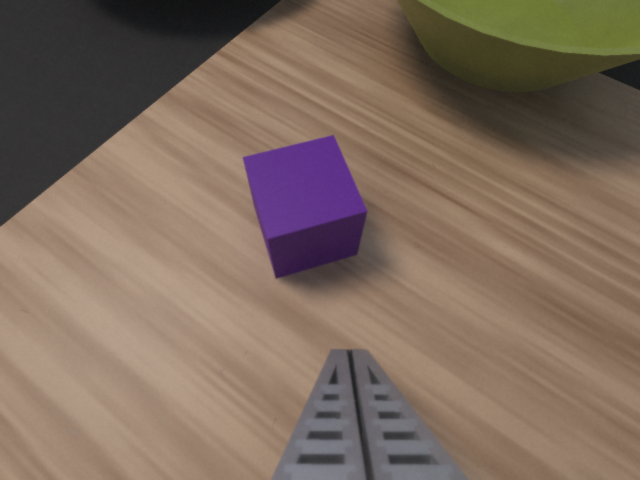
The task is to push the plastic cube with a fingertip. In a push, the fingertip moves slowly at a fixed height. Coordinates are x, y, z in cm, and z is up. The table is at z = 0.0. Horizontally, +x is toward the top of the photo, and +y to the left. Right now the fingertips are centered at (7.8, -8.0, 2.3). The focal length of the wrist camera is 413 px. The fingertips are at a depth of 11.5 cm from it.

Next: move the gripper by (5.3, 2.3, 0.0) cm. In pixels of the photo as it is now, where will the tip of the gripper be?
(274, 206)

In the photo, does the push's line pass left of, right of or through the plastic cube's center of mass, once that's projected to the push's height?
Left of it

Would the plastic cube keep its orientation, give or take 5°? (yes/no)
no

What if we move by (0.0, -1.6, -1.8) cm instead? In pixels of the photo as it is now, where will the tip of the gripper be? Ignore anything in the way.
(394, 379)

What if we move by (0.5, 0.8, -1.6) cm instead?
(318, 362)
